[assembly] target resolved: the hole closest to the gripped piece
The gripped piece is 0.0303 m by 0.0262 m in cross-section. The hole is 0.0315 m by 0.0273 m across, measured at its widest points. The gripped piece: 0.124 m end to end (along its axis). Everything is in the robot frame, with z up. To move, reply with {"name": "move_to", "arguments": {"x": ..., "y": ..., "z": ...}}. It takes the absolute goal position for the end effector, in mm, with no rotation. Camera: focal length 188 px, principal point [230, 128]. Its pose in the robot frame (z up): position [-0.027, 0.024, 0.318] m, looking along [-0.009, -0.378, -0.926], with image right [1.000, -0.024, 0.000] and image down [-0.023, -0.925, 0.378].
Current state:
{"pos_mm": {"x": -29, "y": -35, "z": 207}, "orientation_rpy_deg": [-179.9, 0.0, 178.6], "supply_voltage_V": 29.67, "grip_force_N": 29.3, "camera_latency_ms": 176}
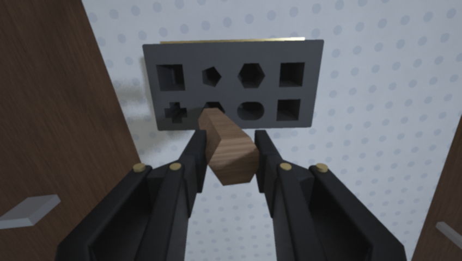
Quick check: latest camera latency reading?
176 ms
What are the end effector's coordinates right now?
{"x": -29, "y": -35, "z": 207}
